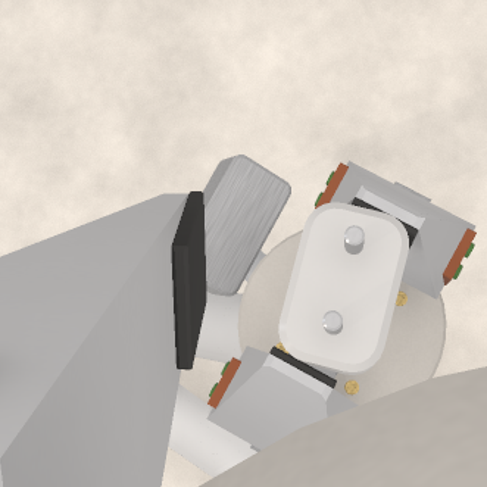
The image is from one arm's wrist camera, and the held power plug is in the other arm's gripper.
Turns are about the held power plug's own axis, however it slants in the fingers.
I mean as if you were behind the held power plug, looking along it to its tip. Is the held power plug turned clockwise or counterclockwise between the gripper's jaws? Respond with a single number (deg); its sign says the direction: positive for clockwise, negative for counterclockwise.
14.2
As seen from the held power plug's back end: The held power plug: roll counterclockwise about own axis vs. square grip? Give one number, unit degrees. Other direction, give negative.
-14.2
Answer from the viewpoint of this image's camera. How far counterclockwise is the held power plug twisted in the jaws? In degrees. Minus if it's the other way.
14.2
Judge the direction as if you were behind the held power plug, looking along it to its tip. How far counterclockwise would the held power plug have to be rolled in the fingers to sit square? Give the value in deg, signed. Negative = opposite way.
14.2
